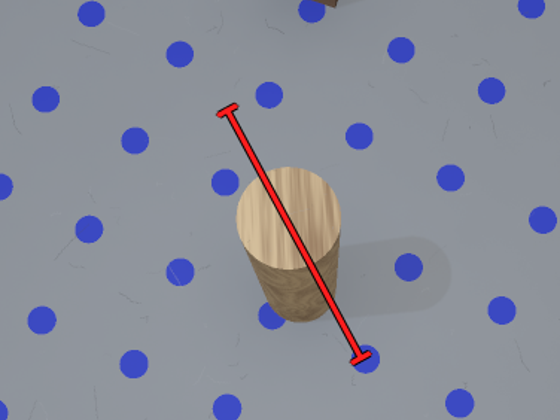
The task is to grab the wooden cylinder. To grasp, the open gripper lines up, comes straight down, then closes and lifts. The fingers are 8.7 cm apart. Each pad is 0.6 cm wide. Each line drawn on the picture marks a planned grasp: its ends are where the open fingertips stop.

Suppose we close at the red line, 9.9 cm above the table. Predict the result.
It's held firmly, and lifts cleanly.
